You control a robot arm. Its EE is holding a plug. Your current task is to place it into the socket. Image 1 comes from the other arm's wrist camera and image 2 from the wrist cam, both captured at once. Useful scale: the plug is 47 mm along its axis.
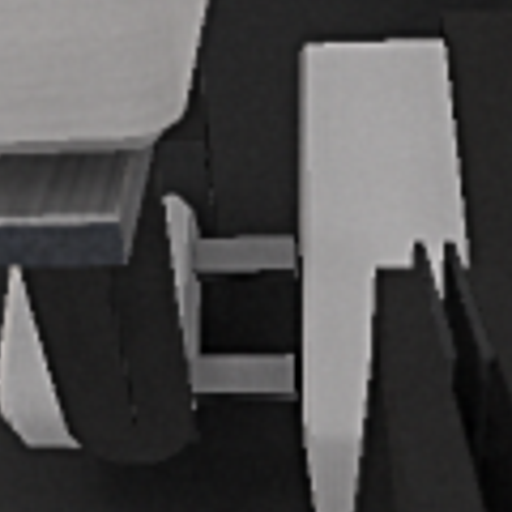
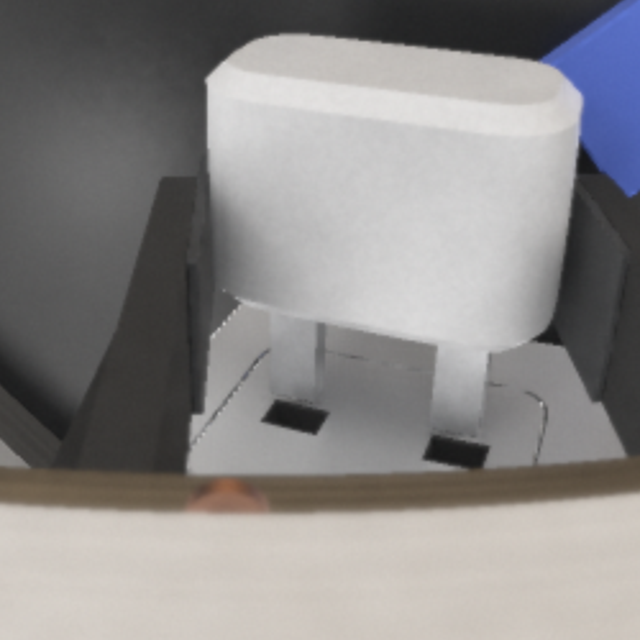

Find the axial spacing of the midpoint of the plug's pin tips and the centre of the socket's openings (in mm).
1.8
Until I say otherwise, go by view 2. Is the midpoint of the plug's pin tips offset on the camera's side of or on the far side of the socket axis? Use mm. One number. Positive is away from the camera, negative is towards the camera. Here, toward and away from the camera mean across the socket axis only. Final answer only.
3.2
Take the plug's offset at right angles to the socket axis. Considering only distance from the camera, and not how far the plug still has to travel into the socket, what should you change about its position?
Move it closer to the camera
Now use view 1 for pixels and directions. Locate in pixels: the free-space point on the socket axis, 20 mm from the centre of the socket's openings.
(186, 305)
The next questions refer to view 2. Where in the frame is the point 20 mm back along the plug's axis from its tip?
(383, 279)
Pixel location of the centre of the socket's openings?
(374, 435)
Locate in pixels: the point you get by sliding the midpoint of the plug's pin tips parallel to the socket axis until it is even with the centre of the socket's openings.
(373, 420)
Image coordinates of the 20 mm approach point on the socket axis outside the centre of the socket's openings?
(384, 305)
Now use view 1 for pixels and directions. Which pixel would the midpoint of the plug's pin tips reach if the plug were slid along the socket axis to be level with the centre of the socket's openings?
(309, 316)
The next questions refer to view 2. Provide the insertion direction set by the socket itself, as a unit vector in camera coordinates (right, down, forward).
[0.00, 0.95, 0.31]
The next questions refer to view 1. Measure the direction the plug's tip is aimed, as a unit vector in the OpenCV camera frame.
[1.00, -0.03, -0.03]
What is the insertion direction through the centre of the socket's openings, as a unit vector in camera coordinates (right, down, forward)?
[1.00, -0.03, -0.04]
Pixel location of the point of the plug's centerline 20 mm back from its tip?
(177, 319)
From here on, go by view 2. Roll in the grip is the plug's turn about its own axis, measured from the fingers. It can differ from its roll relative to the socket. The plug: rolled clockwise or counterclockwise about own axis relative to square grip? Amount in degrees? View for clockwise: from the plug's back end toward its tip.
23 degrees clockwise
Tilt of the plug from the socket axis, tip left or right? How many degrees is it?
0 degrees
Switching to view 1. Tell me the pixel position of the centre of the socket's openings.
(308, 302)
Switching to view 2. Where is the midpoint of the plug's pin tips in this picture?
(374, 410)
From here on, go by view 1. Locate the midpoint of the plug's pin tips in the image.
(298, 316)
